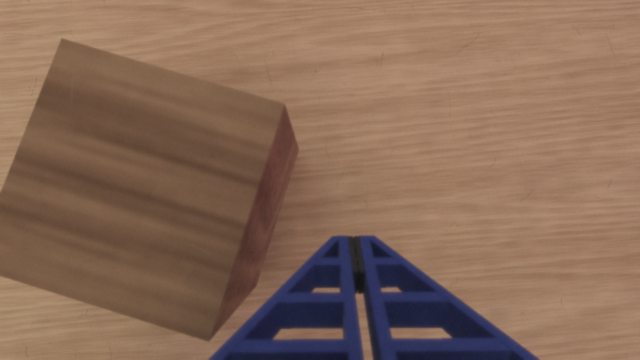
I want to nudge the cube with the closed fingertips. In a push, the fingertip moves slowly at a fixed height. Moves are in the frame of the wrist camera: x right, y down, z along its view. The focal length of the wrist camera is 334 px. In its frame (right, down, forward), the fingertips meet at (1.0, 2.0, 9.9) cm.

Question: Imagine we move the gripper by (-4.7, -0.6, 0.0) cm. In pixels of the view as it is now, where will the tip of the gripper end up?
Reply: (195, 225)

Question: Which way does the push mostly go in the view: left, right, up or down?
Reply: left

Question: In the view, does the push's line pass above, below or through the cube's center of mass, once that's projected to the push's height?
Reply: Below it

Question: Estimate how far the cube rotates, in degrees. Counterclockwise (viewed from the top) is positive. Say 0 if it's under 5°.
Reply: -28

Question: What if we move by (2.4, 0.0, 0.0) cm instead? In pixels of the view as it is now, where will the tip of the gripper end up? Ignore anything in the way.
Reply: (434, 246)

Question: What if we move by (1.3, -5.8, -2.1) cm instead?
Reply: (414, 17)

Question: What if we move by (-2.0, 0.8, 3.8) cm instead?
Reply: (294, 247)

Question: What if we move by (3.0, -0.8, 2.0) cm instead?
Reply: (430, 212)

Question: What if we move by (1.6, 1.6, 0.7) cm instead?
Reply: (399, 293)
